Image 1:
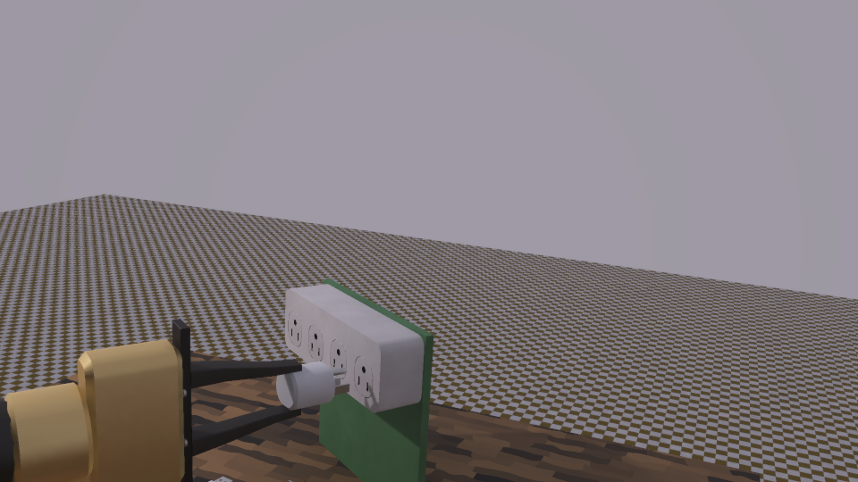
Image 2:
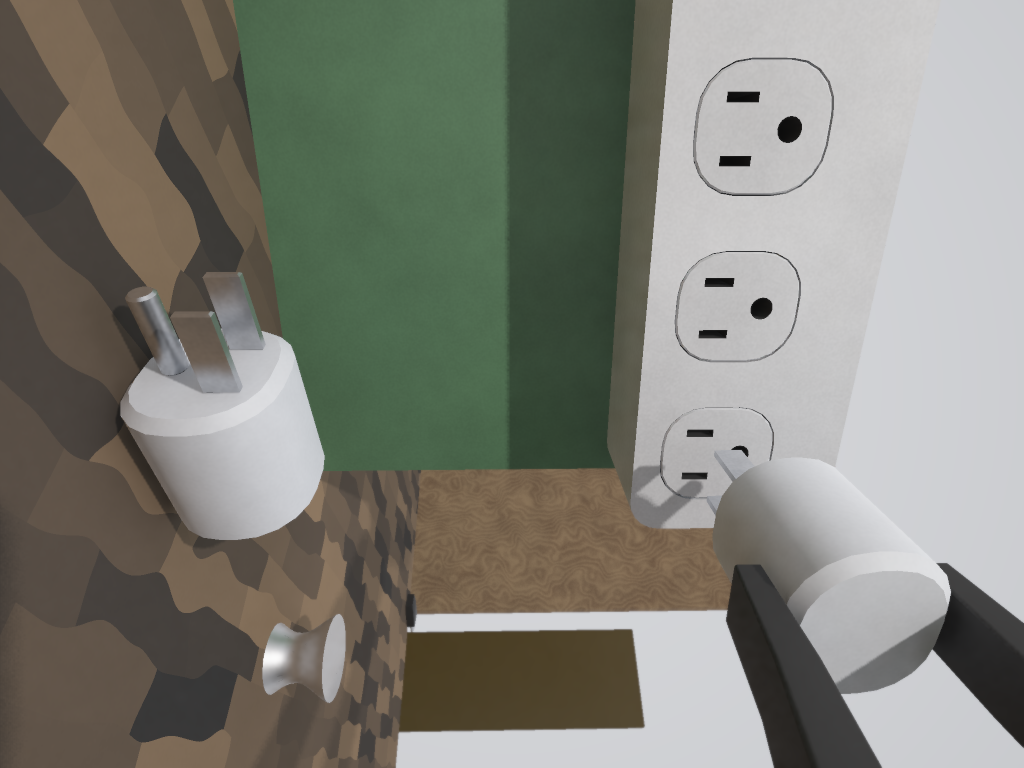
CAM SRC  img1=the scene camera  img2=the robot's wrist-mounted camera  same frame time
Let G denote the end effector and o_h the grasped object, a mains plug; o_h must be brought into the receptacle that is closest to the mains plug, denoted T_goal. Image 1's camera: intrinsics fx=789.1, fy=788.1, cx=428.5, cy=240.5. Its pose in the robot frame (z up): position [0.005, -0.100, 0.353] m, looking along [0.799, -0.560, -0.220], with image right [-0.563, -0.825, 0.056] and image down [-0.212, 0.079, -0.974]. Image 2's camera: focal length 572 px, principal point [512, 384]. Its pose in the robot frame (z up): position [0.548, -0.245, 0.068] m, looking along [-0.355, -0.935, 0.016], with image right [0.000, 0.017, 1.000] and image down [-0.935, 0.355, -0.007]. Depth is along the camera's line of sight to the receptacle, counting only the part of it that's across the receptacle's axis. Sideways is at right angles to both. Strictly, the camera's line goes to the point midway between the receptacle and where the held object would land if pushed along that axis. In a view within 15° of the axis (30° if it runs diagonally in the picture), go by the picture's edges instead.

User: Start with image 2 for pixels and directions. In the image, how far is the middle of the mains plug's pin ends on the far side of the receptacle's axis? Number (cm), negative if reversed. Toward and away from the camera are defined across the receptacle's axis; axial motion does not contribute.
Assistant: -0.08
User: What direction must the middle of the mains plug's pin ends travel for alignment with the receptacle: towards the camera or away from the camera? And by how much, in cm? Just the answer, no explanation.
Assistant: away, 0.08 cm
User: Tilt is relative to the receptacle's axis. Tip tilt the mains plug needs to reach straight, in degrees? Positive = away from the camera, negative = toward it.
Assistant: +3°
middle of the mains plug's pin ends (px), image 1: [345, 377]
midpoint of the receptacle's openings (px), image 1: [363, 377]
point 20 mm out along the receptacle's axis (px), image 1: [339, 382]
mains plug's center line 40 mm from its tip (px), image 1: [296, 387]
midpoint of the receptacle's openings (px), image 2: [716, 454]
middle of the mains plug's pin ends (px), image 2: [743, 474]
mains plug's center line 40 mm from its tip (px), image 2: [838, 597]
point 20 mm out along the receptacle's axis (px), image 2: [746, 495]
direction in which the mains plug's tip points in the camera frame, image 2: [-0.05, -0.40, 0.92]
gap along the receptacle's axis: 1.41 cm
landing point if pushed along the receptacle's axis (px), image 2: [722, 447]
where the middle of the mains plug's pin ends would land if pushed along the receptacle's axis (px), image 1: [362, 374]
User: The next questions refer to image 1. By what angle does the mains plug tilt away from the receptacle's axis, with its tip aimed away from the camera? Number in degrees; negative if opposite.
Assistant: +3
